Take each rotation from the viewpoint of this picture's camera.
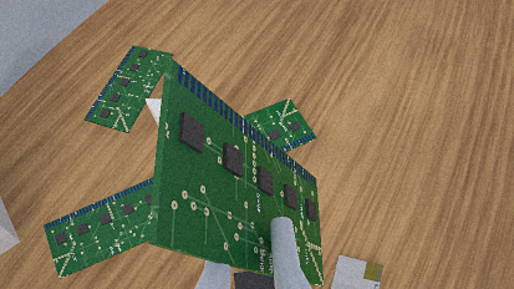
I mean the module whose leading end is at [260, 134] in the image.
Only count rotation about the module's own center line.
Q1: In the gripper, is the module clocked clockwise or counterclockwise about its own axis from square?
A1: Counterclockwise
